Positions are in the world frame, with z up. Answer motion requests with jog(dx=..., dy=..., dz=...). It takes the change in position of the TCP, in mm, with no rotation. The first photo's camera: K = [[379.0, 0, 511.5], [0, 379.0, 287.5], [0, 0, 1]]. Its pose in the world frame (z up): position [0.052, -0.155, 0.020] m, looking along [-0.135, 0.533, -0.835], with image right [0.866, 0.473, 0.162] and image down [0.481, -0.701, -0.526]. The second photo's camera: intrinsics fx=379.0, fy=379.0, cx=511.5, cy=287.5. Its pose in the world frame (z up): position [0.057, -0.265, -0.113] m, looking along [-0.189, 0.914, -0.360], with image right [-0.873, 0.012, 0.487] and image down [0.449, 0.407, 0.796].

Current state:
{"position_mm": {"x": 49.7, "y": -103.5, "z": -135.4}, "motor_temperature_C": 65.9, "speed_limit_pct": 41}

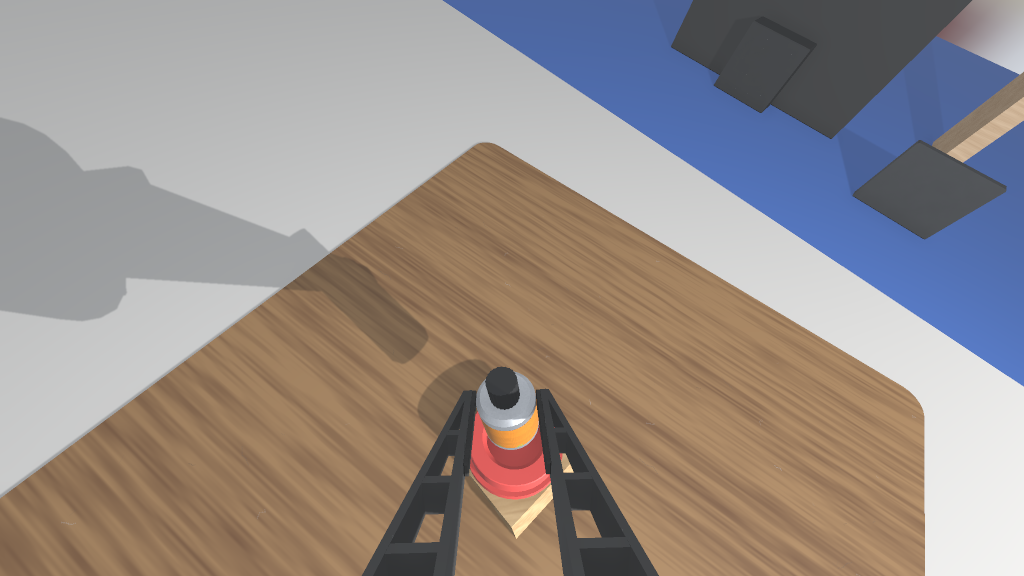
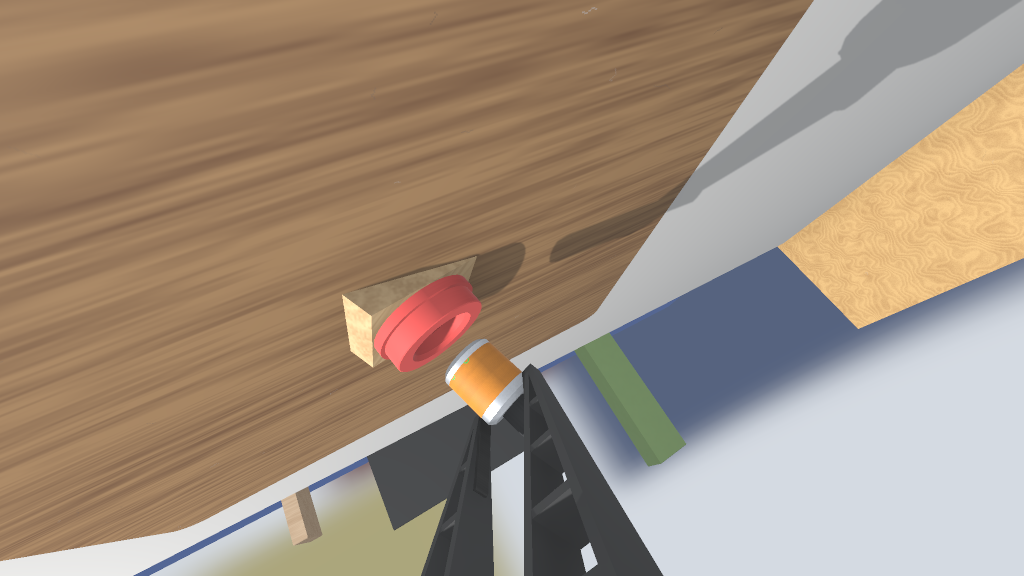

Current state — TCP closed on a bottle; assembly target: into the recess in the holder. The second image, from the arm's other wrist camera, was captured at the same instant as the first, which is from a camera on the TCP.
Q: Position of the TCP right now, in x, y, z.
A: {"x": 49.7, "y": -103.5, "z": -135.4}
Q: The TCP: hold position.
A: jog(dx=0.0, dy=0.0, dz=0.0)
